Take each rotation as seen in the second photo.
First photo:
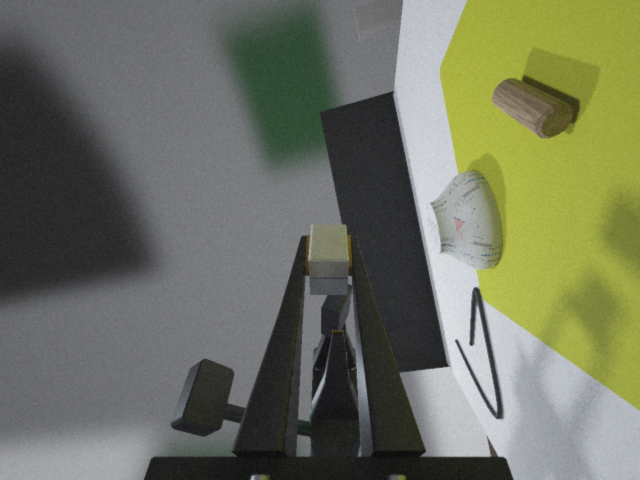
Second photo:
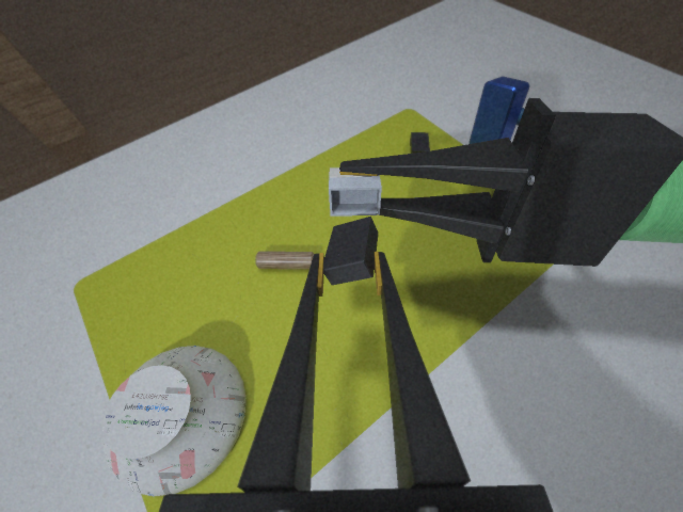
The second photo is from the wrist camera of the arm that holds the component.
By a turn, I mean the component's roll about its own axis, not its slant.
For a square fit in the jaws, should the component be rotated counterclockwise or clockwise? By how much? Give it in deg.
clockwise, 23 deg

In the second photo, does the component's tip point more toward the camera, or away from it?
away

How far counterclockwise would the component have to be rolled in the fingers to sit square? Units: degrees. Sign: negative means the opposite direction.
-23
